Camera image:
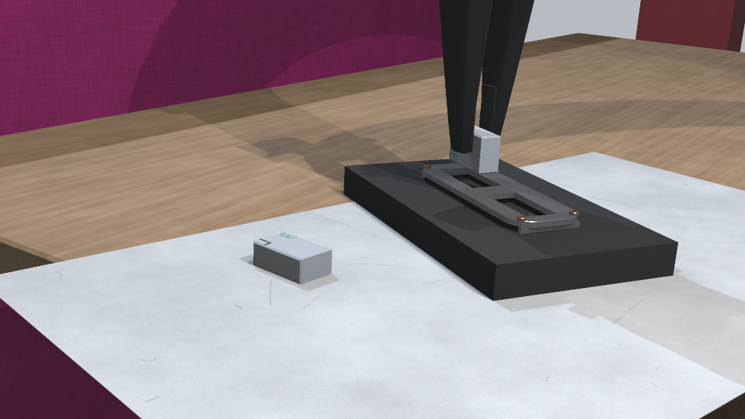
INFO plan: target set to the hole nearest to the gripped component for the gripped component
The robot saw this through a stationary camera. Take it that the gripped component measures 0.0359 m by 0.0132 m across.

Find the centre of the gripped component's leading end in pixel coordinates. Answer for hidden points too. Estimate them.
(472, 166)
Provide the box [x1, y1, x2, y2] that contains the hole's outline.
[438, 167, 501, 187]
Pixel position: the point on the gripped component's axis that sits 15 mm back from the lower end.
(474, 142)
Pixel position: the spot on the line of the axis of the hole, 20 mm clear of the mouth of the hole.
(472, 145)
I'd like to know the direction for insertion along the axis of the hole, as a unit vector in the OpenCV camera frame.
[-0.05, 0.95, 0.30]
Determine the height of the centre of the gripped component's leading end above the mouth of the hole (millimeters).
8
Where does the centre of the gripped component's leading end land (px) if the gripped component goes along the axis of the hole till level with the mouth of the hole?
(471, 178)
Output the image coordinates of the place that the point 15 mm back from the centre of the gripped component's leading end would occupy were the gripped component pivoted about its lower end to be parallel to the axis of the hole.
(474, 142)
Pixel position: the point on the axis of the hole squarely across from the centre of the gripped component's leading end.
(470, 165)
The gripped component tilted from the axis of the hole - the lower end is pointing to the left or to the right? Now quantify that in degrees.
0 deg
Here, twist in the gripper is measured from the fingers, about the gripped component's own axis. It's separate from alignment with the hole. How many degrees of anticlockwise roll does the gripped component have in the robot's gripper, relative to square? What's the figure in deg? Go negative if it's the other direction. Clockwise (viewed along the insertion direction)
-23
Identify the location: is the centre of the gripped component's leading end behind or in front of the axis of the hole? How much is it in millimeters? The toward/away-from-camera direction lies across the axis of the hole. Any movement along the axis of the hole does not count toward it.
Can't tell exactly from this view: probably between 9 mm in front and 1 mm behind. I'd look again from closer, or from another side.
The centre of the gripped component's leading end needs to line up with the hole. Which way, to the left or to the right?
Left
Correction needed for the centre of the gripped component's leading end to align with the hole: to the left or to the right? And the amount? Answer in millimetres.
2 mm left
